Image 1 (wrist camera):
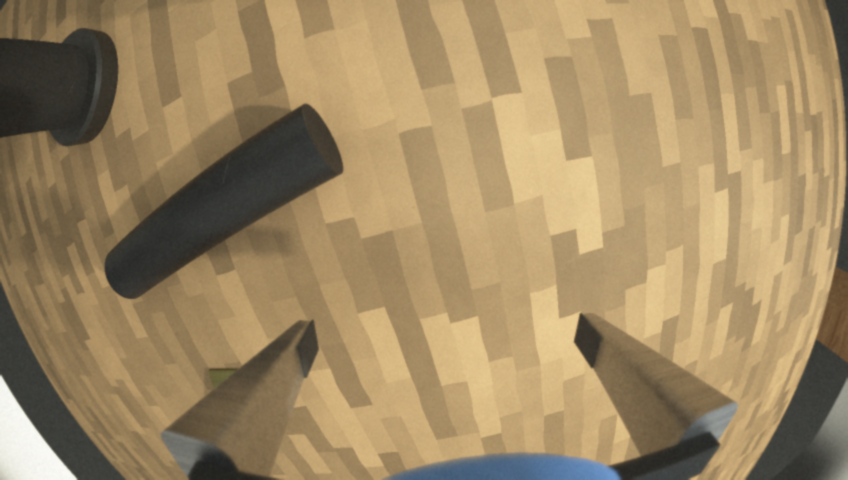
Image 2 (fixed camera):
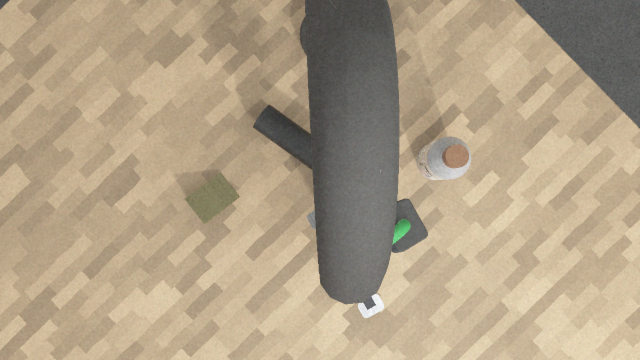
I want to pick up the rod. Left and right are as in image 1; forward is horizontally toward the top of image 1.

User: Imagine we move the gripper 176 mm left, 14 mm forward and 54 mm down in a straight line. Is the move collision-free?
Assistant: No
